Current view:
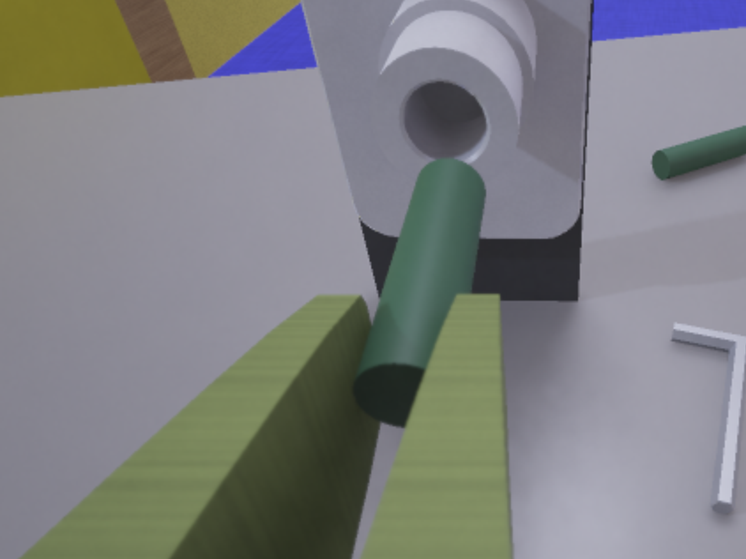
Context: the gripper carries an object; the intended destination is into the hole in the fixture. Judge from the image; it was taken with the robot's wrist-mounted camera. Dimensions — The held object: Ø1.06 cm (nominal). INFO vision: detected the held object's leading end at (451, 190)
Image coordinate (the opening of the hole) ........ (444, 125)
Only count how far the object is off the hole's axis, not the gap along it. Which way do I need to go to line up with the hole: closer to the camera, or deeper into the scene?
Closer to the camera.
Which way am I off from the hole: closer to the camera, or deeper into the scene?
Deeper into the scene.
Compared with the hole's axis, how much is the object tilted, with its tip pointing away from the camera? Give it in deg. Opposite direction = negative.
0.0
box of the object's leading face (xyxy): [416, 158, 485, 219]
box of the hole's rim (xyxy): [402, 83, 486, 163]
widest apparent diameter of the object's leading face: 71 px
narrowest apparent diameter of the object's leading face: 60 px
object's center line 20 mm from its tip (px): (432, 270)
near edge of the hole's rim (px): (454, 85)
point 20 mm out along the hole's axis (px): (426, 191)
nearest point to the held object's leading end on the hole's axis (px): (435, 159)
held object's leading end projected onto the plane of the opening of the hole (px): (459, 155)
